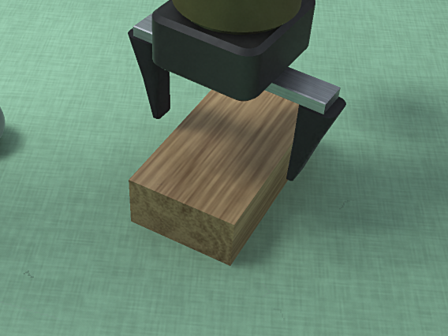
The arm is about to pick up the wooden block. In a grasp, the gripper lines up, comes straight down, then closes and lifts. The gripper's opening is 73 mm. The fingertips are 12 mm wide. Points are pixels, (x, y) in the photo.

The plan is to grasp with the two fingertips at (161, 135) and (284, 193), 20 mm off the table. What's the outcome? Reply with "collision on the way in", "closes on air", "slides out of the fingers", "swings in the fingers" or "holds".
holds
